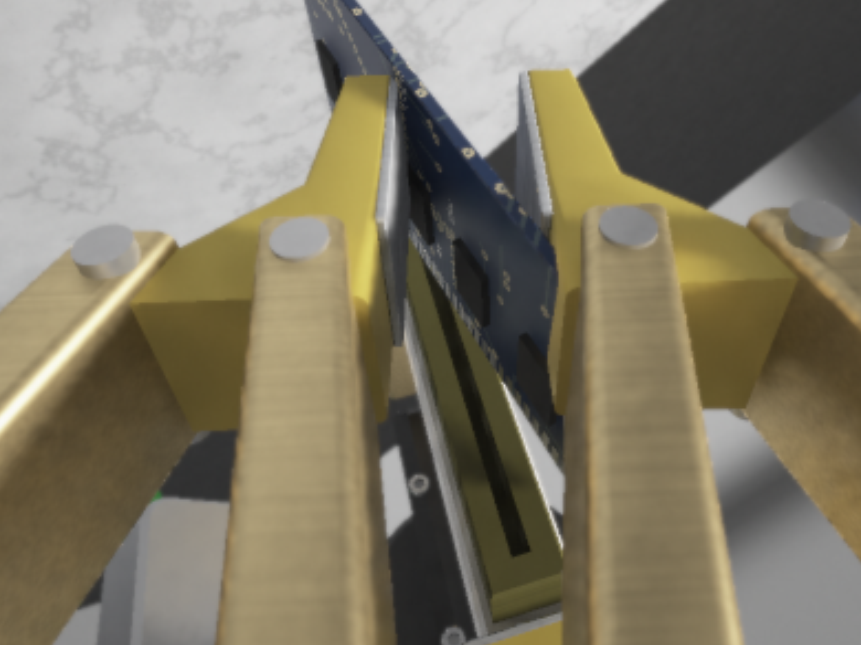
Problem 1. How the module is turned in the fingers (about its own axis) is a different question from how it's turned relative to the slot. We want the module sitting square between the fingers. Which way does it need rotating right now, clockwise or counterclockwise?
It needs rotating clockwise, by 28°.
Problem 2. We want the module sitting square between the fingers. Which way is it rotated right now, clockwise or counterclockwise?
Right now it's rotated counterclockwise, by 28°.
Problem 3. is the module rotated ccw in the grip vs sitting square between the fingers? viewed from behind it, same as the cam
yes
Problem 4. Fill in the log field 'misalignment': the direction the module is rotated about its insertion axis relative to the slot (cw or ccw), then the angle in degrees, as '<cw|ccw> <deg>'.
ccw 14
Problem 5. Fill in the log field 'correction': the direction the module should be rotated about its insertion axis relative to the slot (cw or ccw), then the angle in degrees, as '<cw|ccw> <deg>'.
cw 14
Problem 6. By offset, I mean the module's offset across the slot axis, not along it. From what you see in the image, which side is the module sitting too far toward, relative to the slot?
The left
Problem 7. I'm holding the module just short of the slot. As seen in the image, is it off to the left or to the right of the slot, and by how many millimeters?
To the left, 0.8 mm
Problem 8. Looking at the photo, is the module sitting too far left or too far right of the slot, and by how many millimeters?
Too far left, 0.8 mm
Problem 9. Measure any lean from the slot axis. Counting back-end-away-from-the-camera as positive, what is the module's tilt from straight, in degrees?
-10 degrees
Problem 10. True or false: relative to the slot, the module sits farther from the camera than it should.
True
